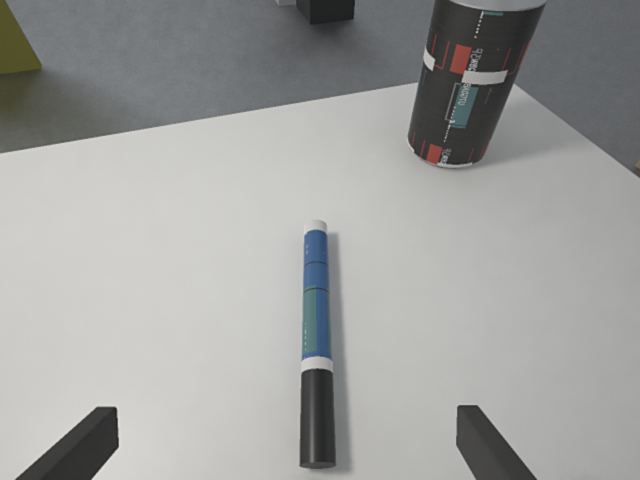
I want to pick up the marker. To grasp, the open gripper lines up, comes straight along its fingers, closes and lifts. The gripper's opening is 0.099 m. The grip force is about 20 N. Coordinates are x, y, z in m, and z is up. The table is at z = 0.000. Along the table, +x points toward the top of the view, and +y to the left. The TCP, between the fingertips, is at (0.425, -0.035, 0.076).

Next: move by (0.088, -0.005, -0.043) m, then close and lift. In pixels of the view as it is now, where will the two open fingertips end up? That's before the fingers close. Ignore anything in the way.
(219, 269) and (404, 268)

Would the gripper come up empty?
Yes

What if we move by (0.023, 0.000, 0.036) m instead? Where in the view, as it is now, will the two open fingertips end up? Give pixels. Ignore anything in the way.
(94, 294) and (471, 292)

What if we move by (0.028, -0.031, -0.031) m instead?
(250, 371) and (493, 370)

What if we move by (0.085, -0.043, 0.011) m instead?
(282, 197) and (517, 196)
